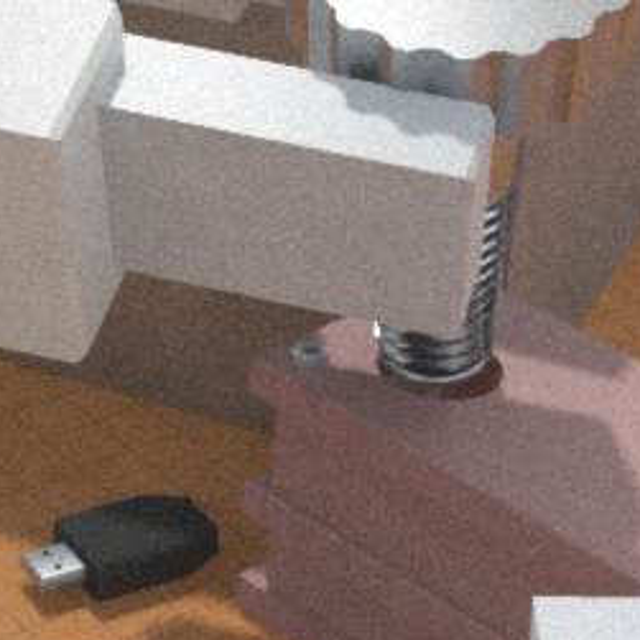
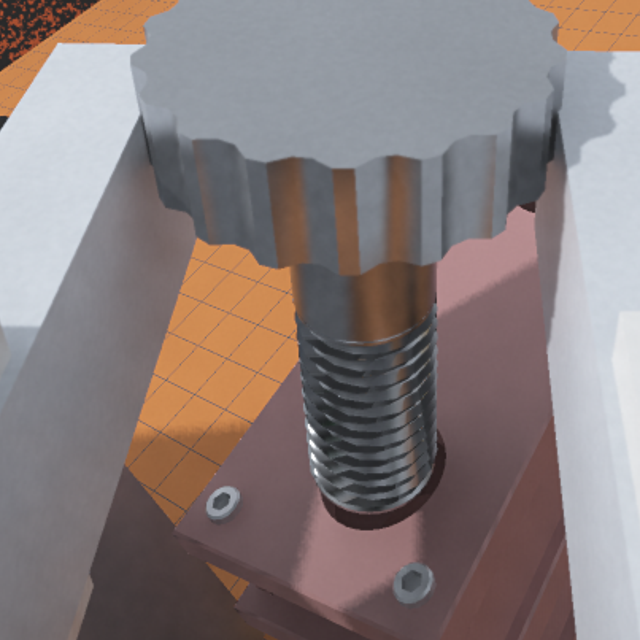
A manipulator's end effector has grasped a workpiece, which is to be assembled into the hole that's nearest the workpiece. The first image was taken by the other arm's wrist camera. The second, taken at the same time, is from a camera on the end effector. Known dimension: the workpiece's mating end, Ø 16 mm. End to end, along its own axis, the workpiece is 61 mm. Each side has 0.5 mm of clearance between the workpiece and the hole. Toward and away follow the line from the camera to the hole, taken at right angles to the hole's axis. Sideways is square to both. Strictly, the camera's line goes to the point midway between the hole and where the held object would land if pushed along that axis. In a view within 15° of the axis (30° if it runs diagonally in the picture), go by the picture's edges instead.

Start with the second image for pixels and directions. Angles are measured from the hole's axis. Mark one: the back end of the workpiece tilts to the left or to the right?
right
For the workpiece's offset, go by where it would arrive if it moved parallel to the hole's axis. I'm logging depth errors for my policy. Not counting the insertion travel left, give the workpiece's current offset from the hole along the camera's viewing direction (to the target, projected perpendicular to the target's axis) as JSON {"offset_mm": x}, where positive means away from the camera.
{"offset_mm": -1.0}
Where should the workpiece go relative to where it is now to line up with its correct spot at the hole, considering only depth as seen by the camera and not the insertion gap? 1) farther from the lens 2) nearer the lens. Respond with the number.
1
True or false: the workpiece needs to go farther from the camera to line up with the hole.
True
